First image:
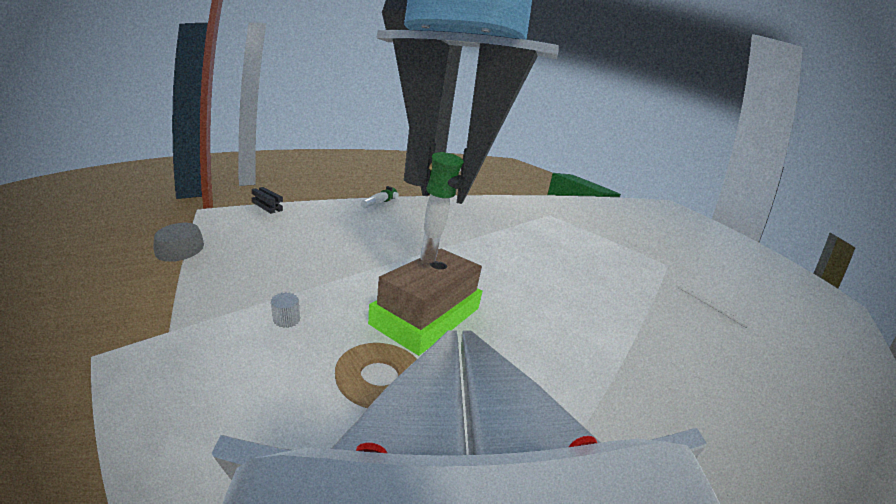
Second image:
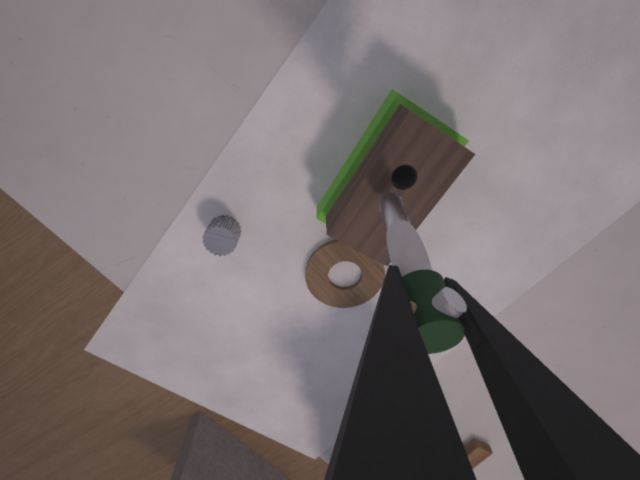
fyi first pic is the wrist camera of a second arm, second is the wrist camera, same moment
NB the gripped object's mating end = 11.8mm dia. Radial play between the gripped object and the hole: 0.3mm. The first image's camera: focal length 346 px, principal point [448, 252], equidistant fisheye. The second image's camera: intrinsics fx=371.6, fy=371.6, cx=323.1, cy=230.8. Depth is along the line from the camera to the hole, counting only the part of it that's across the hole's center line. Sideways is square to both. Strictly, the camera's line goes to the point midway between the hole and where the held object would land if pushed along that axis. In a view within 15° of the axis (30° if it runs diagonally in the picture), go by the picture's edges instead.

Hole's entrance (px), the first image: [438, 265]
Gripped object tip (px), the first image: [428, 258]
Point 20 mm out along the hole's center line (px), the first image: [442, 241]
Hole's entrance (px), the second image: [404, 177]
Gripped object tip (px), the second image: [389, 201]
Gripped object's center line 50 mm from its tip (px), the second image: [414, 274]
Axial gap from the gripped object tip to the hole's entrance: 9.2 mm
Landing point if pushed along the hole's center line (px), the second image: [386, 195]
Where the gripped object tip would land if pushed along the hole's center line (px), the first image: [426, 269]

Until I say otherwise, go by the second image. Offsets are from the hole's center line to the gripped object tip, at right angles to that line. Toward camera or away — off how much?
3.7 mm away from the camera.

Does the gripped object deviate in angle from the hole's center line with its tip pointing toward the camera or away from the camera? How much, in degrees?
Toward, 13°

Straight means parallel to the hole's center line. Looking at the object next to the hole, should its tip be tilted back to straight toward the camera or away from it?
Its tip should be tilted back away from the camera.

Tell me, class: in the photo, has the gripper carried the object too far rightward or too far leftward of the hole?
It has carried it too far leftward.

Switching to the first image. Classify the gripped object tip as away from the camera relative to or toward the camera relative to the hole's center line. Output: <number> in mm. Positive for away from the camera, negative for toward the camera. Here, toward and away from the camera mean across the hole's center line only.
-9.4

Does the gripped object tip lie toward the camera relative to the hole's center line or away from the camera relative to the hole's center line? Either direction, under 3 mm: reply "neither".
Toward

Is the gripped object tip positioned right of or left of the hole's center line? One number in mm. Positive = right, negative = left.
-8.5

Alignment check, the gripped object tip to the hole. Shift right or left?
Right

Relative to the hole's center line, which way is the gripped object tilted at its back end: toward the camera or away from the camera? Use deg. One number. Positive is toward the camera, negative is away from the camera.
13

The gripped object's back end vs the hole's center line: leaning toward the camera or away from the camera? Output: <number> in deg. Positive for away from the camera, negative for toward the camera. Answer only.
-13
